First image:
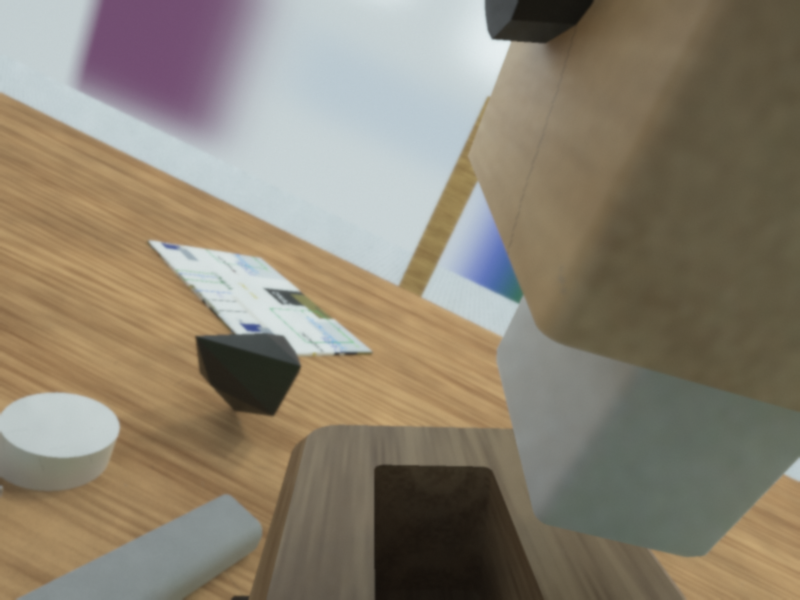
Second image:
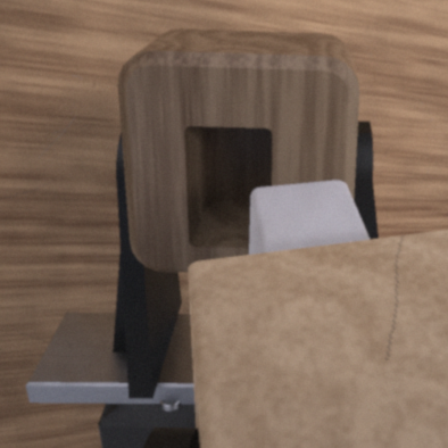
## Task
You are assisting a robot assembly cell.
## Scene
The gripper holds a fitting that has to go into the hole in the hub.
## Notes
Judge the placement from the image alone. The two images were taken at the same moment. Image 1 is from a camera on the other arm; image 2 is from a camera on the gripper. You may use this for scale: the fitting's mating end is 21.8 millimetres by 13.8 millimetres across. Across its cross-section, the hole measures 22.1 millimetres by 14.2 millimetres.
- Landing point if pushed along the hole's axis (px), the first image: [562, 542]
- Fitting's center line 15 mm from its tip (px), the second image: [317, 318]
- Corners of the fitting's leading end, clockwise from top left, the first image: [495, 357], [605, 387], [695, 559], [535, 522]
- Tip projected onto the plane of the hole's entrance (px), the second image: [296, 202]
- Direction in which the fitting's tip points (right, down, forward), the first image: [-0.30, 0.83, 0.47]
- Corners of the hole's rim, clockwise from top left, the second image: [183, 126], [272, 128], [271, 248], [189, 246]
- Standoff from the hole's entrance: 11 mm

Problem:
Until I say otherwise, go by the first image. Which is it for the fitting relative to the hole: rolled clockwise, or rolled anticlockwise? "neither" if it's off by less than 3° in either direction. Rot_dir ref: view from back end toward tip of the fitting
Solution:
neither

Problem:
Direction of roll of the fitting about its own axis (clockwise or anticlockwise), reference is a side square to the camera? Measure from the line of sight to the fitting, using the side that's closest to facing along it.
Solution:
Anticlockwise
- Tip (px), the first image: [578, 440]

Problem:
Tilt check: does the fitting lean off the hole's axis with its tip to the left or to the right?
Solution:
Left

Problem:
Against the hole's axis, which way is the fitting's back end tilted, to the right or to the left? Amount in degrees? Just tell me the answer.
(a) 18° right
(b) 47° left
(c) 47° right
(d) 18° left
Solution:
a
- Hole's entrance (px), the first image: [445, 526]
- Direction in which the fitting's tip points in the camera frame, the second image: [-0.25, -0.55, 0.79]
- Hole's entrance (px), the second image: [229, 189]
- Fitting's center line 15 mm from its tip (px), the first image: [667, 305]
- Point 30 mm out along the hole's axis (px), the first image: [470, 223]
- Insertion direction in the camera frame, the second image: [-0.03, -0.31, 0.95]
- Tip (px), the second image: [293, 236]

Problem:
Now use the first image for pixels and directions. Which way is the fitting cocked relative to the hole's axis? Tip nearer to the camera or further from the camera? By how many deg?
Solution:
11° further
